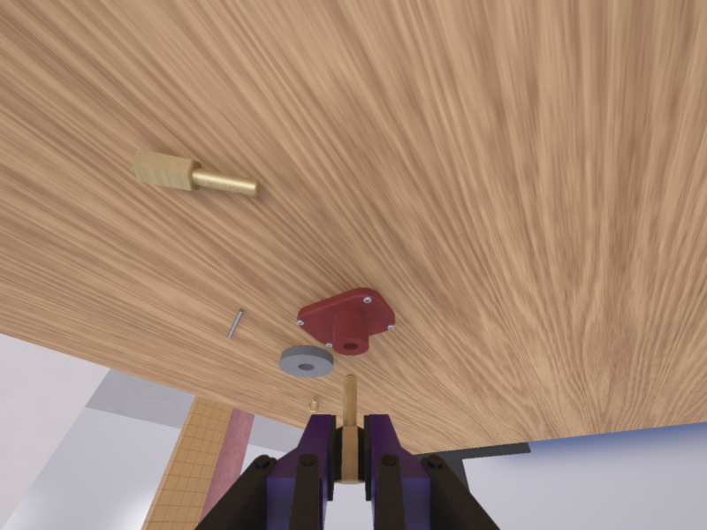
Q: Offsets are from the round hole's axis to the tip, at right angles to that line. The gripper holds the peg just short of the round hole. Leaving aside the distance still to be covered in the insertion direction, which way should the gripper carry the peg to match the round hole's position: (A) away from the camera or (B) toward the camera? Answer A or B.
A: A

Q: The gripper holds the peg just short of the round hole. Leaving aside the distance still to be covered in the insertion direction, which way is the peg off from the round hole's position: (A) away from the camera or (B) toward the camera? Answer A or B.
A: B
